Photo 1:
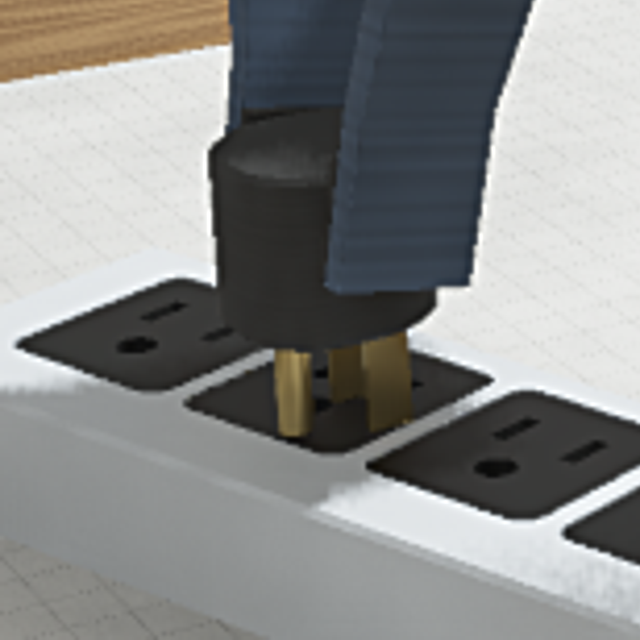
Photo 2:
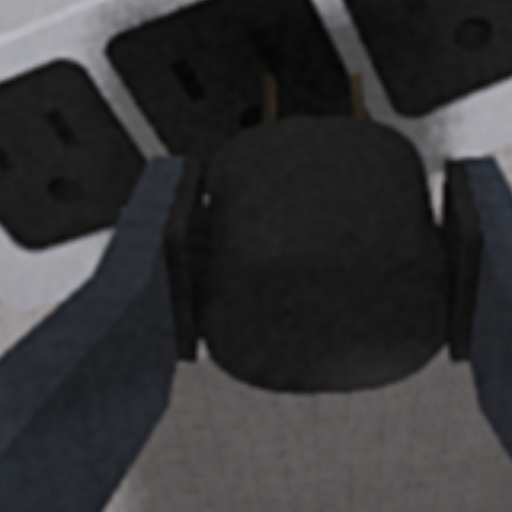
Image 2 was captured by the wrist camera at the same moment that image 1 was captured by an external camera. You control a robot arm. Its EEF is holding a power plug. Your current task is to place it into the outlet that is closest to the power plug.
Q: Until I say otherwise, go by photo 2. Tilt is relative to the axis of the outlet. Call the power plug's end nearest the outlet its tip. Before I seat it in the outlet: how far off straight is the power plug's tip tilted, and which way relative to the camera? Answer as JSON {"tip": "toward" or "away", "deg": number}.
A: {"tip": "toward", "deg": 2}

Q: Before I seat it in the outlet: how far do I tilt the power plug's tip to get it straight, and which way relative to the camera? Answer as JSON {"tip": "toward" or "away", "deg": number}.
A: {"tip": "away", "deg": 2}

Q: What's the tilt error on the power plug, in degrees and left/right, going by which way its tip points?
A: 3° right

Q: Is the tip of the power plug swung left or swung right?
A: It's swung right.

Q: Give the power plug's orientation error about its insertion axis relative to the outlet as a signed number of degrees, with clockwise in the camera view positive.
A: 22°

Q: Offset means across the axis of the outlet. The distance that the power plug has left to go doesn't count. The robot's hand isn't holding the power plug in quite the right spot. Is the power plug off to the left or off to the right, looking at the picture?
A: It's off to the right.

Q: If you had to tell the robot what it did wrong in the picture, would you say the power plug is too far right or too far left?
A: I'd say it's too far right.

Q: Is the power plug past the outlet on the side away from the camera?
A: Yes

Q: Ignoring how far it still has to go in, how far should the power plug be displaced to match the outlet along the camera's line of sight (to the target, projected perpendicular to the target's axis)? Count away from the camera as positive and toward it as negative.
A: -5.3 mm
